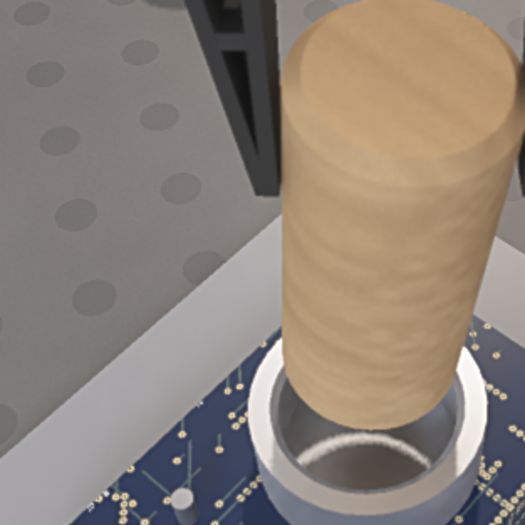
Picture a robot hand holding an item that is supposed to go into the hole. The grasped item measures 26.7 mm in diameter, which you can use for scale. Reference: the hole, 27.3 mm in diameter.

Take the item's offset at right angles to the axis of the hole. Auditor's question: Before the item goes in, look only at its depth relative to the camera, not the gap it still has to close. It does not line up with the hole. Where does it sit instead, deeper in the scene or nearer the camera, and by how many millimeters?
Deeper in the scene, 6.6 mm
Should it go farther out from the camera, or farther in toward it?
Farther in toward the camera, 6.6 mm.
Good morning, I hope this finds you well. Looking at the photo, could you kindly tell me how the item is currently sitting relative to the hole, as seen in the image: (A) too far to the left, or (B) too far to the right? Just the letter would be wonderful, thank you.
B
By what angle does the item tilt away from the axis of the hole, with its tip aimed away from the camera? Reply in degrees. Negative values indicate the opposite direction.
4
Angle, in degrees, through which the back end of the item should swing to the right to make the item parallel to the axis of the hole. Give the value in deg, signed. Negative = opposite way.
-5
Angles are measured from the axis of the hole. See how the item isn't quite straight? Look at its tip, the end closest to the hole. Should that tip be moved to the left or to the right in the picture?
Right
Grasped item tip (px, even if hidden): (370, 354)
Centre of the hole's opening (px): (367, 403)
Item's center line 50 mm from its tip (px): (398, 148)
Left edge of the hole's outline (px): (277, 407)
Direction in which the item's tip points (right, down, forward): [-0.09, 0.55, 0.83]
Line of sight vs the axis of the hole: 29 degrees
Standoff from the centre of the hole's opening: 3.3 mm
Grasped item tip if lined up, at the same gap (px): (367, 392)
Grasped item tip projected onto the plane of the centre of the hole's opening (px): (370, 365)
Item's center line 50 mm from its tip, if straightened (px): (360, 125)
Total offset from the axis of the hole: 6.6 mm
